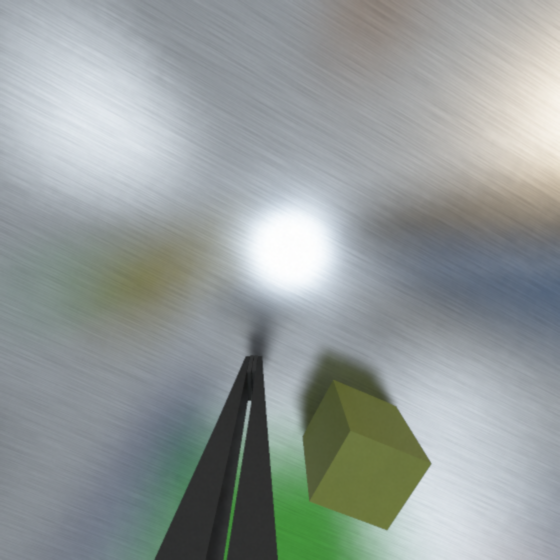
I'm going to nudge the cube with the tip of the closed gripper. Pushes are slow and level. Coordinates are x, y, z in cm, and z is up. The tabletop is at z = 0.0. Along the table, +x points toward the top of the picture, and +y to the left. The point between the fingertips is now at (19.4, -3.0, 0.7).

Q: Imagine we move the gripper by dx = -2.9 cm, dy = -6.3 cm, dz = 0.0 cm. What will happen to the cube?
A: It slides, and turns clockwise by about 35° (seen from above).

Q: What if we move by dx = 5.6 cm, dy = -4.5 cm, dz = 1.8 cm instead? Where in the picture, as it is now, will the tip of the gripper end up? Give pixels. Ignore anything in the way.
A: (349, 274)

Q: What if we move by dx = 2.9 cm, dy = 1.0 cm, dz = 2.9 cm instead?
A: (226, 340)

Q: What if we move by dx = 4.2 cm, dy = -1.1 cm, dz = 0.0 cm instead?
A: (274, 295)
